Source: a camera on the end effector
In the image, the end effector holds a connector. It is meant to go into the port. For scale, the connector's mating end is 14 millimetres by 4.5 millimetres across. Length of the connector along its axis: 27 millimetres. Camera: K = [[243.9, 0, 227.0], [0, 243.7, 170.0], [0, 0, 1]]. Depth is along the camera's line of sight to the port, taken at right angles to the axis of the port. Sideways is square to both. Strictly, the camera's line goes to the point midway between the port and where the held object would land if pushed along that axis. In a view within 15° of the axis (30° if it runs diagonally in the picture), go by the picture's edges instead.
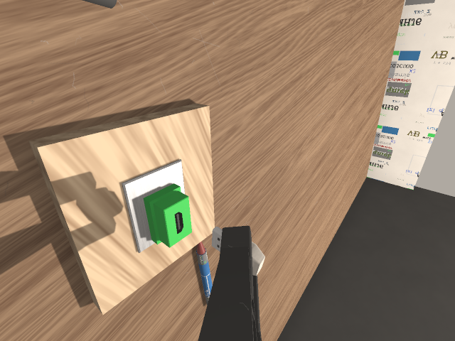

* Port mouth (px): (179, 222)
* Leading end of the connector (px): (214, 235)
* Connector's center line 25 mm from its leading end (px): (256, 263)
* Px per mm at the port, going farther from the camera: 1.1
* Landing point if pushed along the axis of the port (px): (179, 213)
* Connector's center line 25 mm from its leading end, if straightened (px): (254, 259)
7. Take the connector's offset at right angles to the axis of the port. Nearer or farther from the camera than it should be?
nearer
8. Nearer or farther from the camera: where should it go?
farther
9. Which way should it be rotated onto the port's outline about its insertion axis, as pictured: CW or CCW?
CW
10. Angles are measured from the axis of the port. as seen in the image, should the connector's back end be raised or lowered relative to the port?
it should be raised.
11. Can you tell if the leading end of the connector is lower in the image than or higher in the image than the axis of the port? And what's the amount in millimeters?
Higher, 4.1 mm
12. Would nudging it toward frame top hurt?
Yes
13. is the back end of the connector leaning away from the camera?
yes
